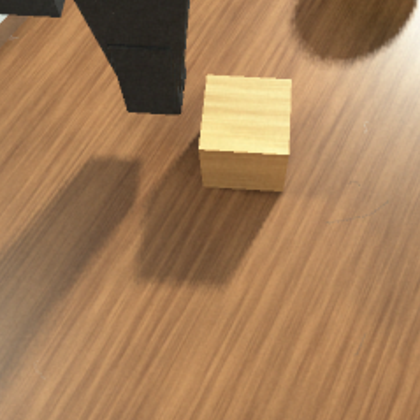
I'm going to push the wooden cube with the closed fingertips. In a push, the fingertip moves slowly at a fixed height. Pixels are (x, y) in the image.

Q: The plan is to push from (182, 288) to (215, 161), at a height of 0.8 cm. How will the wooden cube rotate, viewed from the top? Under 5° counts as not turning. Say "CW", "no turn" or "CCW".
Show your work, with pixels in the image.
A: In the image, it goes mostly up.
The center of mass is at (246, 134). Projected to the push's height, it's at (245, 143).
The push's line passes left of the center of mass.
Pushing up, left of the center of mass, turns it clockwise.
Answer: CW
